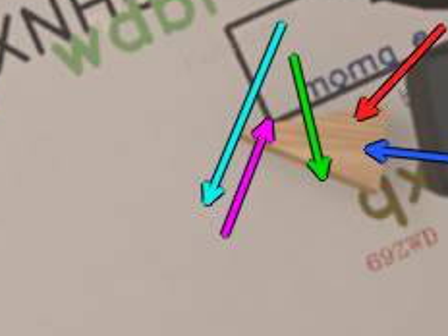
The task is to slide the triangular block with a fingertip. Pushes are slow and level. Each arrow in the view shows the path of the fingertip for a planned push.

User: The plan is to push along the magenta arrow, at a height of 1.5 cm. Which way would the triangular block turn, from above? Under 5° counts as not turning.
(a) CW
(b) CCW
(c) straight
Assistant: a
